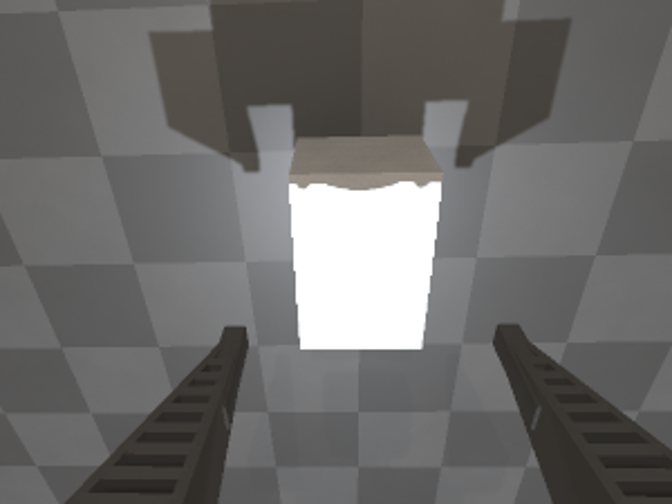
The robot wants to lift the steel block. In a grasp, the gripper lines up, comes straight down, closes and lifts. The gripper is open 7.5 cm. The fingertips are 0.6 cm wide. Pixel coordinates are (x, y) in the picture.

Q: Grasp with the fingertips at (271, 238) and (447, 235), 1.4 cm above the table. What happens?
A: It's held firmly, and lifts cleanly.
